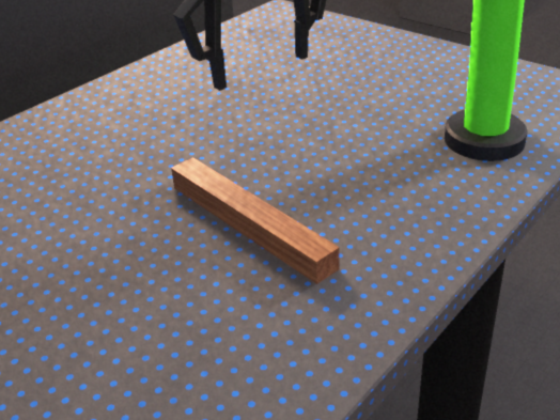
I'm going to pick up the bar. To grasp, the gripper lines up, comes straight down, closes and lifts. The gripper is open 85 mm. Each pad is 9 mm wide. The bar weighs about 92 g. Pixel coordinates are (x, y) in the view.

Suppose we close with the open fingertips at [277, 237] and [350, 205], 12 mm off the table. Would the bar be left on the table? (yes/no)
yes
